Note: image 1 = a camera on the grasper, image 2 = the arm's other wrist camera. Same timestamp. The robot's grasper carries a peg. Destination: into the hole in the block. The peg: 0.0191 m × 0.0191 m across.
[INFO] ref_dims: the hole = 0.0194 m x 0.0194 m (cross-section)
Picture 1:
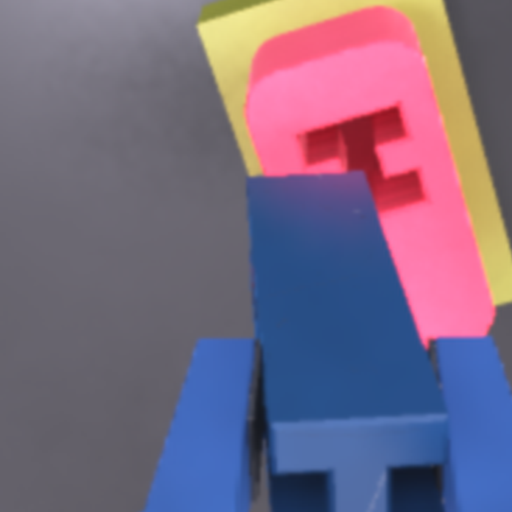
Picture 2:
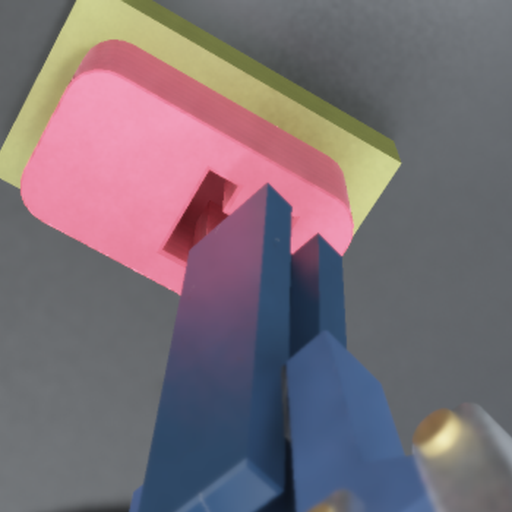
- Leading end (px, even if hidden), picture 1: [305, 227]
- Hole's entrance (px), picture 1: [362, 169]
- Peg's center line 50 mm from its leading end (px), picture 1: [332, 360]
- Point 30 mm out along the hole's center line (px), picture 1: [369, 231]
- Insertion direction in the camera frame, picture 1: [-0.01, -0.41, 0.91]
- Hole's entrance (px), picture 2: [227, 234]
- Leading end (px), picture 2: [265, 251]
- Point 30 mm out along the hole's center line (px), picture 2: [223, 294]
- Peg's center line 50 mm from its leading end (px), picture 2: [254, 402]
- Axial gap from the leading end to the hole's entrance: 27.5 mm
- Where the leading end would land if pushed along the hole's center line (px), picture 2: [265, 200]
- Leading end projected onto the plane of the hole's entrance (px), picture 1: [305, 171]
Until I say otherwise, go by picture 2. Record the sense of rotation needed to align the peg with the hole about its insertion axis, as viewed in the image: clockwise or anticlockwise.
anticlockwise
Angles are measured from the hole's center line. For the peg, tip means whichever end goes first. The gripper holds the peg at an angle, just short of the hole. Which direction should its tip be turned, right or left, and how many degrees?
Left, 2 degrees
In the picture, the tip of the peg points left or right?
right
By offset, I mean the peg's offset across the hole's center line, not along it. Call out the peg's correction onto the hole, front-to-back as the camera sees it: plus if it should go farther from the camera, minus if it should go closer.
+7.4 mm
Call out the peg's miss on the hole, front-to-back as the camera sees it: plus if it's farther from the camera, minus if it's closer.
-7.4 mm
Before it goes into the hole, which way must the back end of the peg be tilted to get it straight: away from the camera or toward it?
The back end must be tilted 4° toward the camera.
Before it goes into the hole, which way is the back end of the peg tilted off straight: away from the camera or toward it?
The back end is tilted 4° away from the camera.
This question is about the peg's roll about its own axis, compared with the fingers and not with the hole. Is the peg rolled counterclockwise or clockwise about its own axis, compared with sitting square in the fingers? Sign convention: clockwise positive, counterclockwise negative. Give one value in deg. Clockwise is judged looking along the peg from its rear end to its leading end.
0
